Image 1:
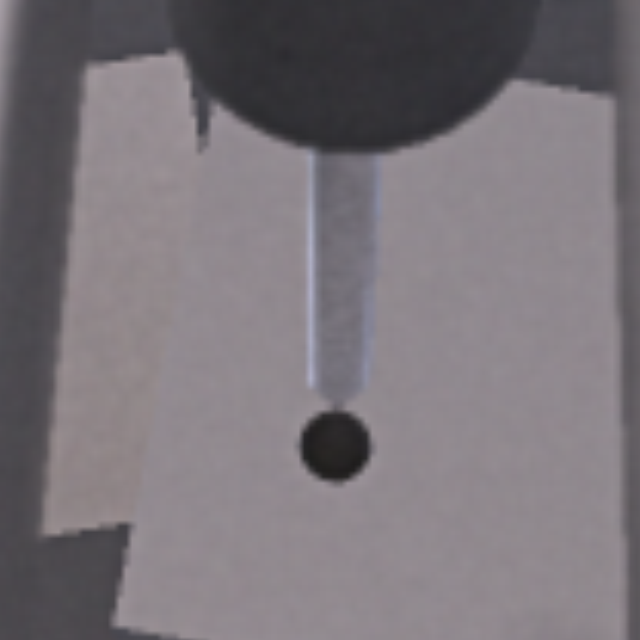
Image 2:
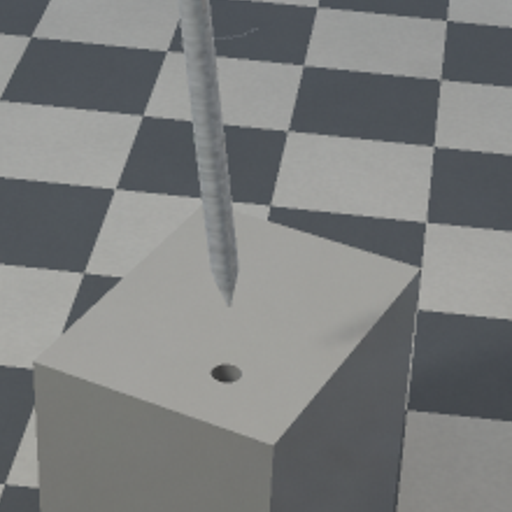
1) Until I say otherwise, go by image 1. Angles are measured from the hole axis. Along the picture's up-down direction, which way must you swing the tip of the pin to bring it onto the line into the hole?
Upward

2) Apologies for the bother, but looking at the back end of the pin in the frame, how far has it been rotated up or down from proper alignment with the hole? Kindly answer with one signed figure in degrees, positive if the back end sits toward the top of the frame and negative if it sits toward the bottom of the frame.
+8°
